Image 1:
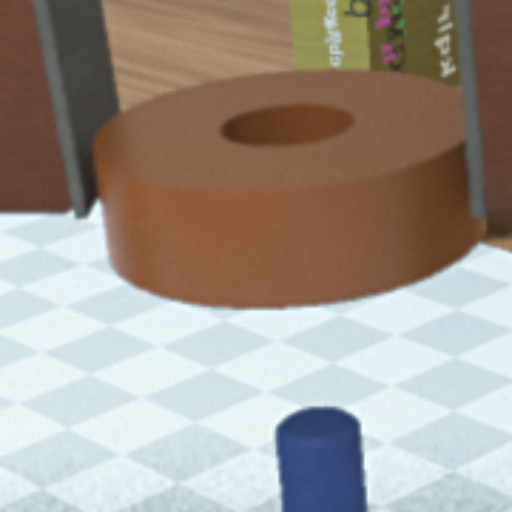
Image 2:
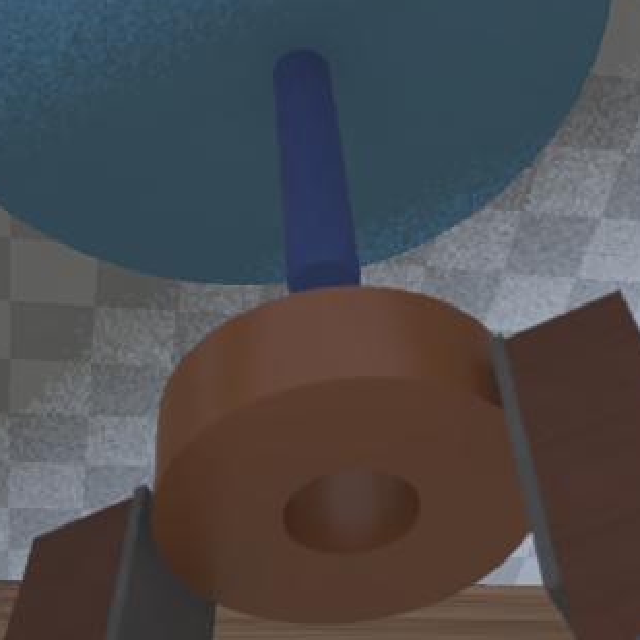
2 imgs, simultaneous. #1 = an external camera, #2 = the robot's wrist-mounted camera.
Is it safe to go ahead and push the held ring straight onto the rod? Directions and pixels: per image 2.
Yes. It's lined up and straight, so guide it straight on.
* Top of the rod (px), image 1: x=317, y=421
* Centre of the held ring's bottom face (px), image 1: x=297, y=236
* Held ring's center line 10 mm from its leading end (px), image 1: x=288, y=136
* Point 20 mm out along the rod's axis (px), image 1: x=299, y=231
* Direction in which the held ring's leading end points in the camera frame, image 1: [0.06, 0.92, 0.38]
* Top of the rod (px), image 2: x=324, y=284
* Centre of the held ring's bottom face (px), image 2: x=341, y=417
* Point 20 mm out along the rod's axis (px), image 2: x=339, y=423
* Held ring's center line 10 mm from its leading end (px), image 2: x=350, y=503
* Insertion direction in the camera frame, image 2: [-0.11, -0.58, 0.81]
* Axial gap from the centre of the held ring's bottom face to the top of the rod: 19.5 mm
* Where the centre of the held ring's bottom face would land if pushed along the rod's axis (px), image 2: x=326, y=283
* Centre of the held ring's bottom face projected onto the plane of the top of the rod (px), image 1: x=314, y=422
